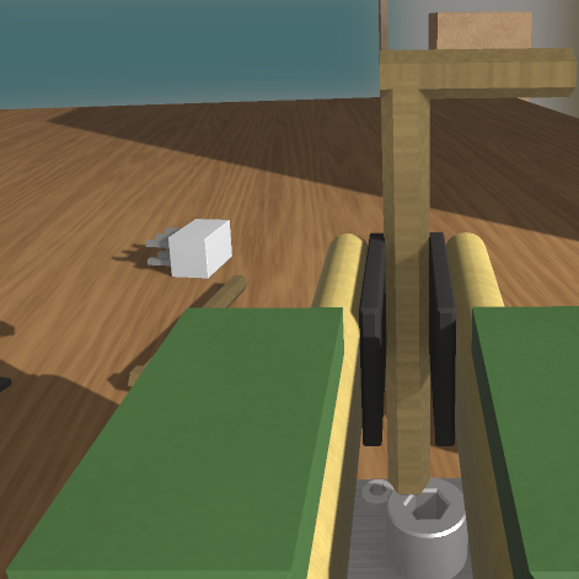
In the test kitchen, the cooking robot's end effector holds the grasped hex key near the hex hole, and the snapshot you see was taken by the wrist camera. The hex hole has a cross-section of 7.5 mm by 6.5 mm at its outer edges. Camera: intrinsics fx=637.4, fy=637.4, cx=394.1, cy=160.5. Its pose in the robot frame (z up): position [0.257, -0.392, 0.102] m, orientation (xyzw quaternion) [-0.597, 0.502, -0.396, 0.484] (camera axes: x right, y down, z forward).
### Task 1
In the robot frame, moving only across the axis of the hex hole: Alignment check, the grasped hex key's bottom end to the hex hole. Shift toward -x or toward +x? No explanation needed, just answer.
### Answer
+x

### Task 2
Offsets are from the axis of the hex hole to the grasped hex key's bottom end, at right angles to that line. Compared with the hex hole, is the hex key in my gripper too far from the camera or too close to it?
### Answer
It's too close to the camera.

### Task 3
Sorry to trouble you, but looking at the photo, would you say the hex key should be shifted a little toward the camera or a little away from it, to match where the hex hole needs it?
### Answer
away

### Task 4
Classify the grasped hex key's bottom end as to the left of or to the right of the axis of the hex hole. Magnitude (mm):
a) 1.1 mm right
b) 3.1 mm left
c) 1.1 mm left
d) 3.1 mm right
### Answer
b

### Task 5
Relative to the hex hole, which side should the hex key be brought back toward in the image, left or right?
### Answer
Right

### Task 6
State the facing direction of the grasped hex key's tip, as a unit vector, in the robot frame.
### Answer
[0.00, 0.00, -1.00]

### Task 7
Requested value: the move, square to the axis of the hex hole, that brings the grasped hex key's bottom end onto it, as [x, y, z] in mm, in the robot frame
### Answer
[3.3, -2.6, 0.0]
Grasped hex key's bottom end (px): [409, 483]
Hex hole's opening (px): [426, 503]
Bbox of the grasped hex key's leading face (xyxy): [392, 472, 426, 494]
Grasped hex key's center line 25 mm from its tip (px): [407, 349]
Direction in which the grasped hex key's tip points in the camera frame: [0.01, 0.98, 0.22]
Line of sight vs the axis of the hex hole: 49.3°
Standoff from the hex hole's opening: 6.5 mm
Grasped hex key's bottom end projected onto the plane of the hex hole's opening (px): [409, 515]
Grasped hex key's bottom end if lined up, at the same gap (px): [426, 471]
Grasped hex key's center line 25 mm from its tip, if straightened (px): [407, 349]
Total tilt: 0.0°
